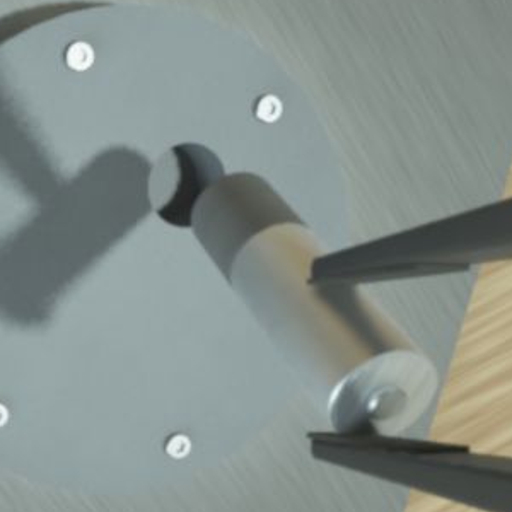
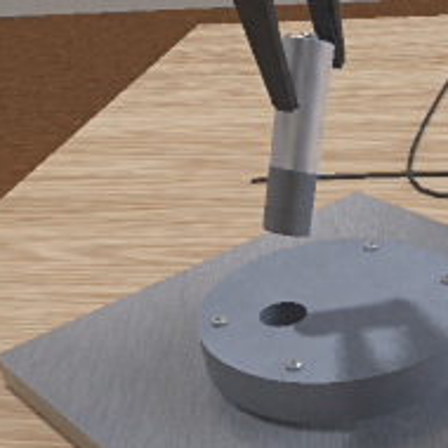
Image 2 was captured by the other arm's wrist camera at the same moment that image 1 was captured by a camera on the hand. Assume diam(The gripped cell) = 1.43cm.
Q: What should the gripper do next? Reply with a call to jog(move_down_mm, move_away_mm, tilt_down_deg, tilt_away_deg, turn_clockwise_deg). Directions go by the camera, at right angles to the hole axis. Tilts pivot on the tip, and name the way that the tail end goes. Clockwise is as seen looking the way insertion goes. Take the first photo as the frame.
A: jog(-3.2, 3.4, -23, -2, 0)
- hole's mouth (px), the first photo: (187, 185)
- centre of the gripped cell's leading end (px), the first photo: (232, 211)
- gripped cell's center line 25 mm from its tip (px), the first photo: (297, 292)
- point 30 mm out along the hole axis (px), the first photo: (264, 195)
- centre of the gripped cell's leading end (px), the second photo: (285, 232)
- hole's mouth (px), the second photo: (283, 314)
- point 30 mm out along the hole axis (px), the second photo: (268, 223)
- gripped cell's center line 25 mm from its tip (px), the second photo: (296, 140)
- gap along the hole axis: 26.6 mm
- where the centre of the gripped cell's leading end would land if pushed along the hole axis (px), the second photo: (297, 313)
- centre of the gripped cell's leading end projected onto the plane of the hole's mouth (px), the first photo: (168, 200)

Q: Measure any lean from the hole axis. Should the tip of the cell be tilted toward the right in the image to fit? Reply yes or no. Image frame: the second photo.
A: yes
